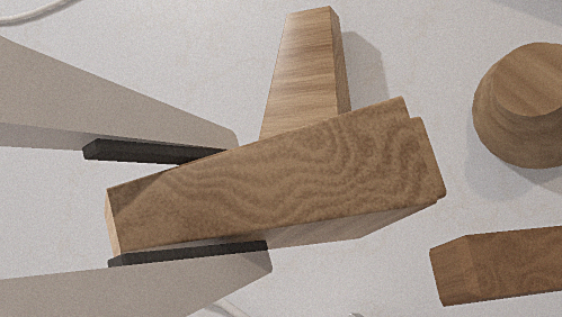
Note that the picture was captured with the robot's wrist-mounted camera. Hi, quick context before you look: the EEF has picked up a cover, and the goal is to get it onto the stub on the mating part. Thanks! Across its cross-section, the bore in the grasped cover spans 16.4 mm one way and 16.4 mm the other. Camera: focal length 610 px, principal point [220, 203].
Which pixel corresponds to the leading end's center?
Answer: [413, 167]
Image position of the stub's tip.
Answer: [447, 272]
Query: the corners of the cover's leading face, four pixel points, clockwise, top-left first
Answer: [382, 143], [421, 114], [449, 195], [405, 215]
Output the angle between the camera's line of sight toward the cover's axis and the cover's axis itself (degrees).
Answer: 57
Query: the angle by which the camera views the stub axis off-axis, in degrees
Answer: 54
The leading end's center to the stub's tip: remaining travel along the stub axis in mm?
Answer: 9.7 mm
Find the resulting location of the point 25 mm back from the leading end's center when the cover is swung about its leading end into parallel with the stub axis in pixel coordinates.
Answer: [317, 173]
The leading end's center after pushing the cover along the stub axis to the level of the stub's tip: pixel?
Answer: [448, 165]
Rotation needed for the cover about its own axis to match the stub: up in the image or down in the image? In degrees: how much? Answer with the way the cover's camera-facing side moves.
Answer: 2° up
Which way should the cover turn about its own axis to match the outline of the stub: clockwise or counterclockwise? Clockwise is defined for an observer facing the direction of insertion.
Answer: counterclockwise
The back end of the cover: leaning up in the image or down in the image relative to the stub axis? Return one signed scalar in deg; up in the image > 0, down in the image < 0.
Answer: -7
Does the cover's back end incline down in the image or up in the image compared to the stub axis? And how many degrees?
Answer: 7° down
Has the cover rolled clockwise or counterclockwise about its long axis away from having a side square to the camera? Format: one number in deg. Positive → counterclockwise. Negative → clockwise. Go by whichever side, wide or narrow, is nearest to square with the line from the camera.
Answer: +11
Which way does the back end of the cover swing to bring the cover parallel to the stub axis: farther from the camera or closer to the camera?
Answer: closer
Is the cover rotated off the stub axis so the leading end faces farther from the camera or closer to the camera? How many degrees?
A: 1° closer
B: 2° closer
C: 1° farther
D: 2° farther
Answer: B
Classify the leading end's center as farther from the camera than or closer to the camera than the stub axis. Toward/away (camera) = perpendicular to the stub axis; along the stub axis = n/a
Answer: closer
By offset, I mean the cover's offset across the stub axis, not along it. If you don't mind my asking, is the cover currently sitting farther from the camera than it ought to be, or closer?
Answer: closer
